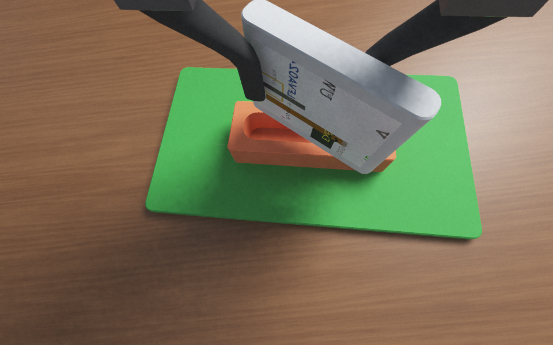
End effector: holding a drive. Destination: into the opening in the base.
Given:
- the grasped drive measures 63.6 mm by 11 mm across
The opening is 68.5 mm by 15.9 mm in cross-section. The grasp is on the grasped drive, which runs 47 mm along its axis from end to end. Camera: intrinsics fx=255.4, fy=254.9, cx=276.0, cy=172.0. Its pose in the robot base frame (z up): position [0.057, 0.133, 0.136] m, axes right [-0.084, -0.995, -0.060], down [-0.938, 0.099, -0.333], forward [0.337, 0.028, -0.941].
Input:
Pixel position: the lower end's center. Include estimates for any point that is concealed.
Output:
(312, 130)
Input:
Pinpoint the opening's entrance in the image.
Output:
(310, 128)
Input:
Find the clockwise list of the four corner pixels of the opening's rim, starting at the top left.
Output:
(245, 111), (380, 118), (381, 146), (241, 138)
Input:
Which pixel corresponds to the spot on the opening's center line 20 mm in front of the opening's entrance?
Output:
(313, 105)
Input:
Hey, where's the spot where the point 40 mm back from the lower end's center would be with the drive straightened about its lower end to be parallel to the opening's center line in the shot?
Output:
(321, 67)
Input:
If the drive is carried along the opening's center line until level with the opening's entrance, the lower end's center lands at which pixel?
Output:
(310, 139)
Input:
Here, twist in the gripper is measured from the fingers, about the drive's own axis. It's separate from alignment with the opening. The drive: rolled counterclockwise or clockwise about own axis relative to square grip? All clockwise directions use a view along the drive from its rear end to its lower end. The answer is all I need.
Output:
clockwise
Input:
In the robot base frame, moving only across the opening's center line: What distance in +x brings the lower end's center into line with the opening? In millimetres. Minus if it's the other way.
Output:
6.4
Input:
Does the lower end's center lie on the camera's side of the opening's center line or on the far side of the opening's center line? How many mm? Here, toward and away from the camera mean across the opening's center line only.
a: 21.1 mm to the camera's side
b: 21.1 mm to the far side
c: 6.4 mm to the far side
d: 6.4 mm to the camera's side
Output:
d
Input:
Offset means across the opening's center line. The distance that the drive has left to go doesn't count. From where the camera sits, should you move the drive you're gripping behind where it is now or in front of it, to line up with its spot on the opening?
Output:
Behind
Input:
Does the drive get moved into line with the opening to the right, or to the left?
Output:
left
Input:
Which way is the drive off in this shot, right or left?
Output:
It's off to the right.
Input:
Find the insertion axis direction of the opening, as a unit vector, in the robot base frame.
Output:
[0.00, 0.00, -1.00]
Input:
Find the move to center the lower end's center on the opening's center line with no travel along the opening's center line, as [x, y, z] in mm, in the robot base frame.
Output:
[6.4, -0.8, 0.0]
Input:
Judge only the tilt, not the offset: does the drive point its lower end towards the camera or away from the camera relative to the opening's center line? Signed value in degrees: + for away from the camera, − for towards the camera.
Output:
1
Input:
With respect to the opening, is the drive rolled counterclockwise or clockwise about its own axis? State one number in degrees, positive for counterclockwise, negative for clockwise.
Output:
-30
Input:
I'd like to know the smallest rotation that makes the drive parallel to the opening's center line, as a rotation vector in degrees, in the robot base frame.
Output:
[-4, 2, 0]
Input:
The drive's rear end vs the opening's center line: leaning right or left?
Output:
right
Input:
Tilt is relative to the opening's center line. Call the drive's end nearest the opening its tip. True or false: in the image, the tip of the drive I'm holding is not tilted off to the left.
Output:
False
